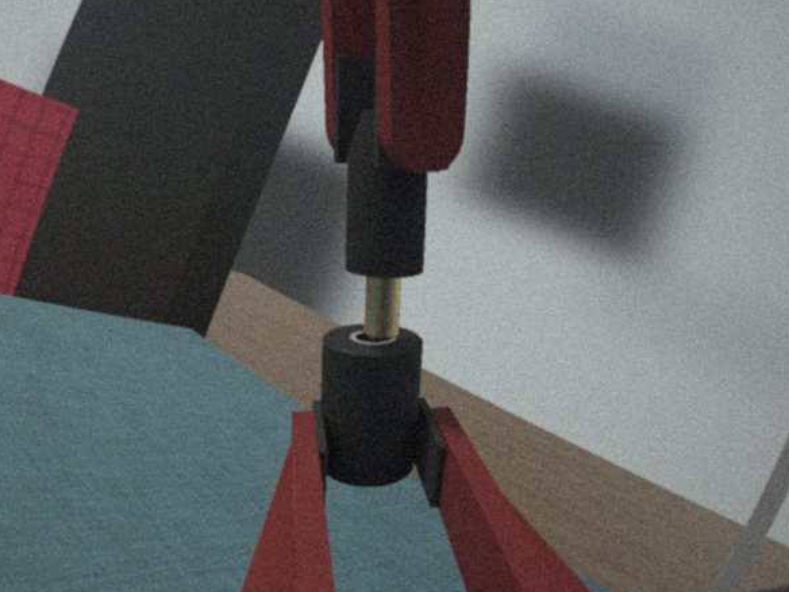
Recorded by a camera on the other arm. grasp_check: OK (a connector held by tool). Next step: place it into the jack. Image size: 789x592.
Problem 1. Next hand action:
Move the connector 1.3 mm left and 4.3 mm farther from the camera. Then guide it straight in.
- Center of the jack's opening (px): (372,337)
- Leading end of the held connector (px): (380,336)
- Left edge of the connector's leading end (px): (368,336)
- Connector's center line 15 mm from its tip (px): (385,243)
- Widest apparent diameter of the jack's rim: 35 px
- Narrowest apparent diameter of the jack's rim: 11 px
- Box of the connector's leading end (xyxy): [368, 333, 392, 340]
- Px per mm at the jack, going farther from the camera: 1.8
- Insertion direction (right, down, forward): [0.00, 0.99, 0.14]
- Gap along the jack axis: 1.5 mm
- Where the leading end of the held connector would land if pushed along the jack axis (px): (380,345)
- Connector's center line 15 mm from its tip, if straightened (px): (384,243)
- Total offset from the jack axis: 4.5 mm
